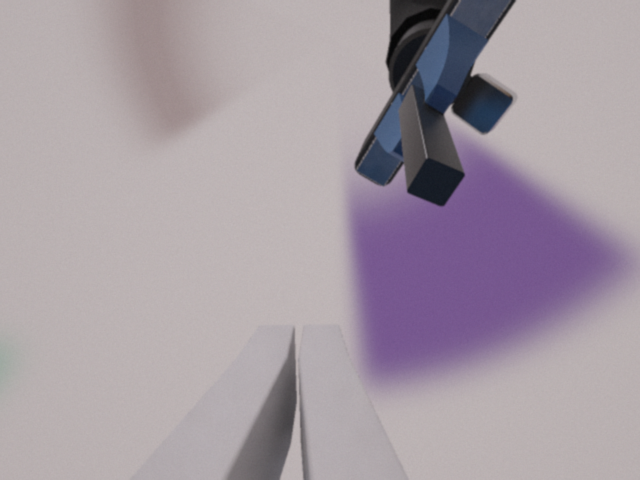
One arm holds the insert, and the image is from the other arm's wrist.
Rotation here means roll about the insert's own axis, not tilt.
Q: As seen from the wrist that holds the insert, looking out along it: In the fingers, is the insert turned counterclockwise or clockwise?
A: Clockwise

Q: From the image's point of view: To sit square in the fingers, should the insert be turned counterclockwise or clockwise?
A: Clockwise

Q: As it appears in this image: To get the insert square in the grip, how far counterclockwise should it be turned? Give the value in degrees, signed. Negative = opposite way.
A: -5
